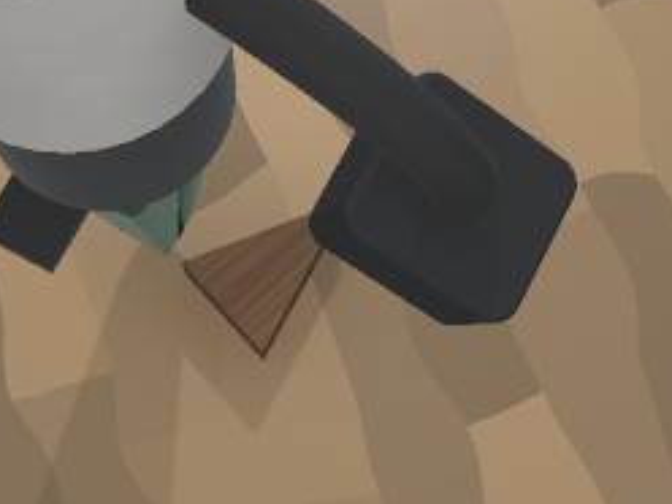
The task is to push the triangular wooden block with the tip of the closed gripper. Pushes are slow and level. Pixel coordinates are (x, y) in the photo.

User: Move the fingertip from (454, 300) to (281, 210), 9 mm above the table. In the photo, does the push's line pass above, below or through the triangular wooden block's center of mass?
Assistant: Above it

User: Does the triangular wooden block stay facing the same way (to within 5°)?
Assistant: No.
